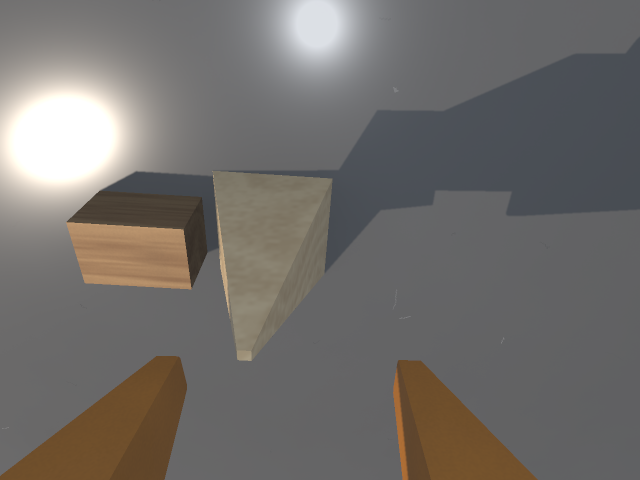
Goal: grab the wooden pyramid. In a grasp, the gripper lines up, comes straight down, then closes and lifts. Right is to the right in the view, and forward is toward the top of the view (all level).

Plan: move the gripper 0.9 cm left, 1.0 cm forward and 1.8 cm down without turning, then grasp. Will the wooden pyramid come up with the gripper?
Yes.

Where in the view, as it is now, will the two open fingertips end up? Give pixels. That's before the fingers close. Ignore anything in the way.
(167, 308) and (364, 311)
